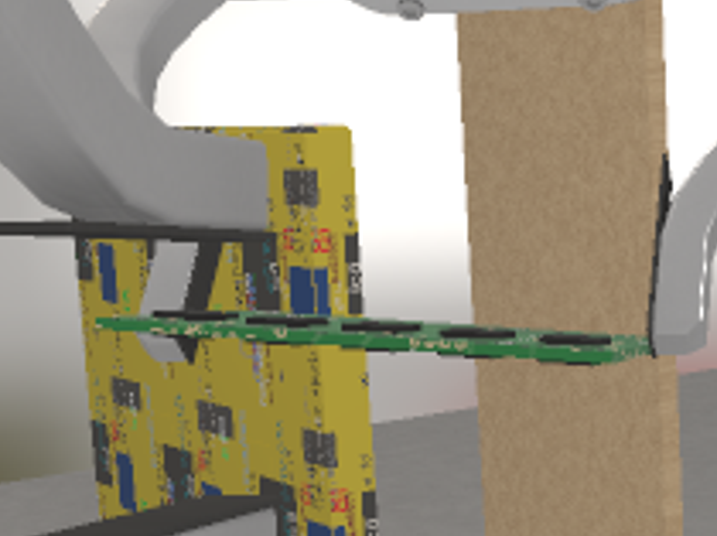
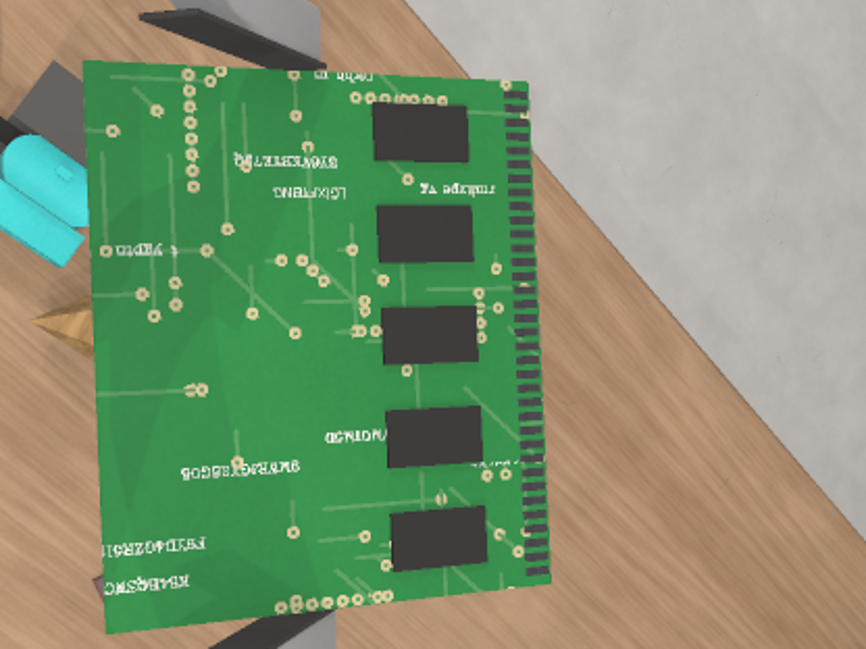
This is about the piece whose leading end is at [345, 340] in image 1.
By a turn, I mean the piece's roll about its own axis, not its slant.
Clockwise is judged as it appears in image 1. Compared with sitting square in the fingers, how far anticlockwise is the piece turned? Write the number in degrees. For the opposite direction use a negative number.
-5
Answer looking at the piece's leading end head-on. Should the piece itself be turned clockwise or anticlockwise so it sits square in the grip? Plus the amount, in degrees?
5 degrees anticlockwise
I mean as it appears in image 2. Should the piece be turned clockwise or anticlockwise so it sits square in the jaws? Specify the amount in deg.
5 degrees clockwise
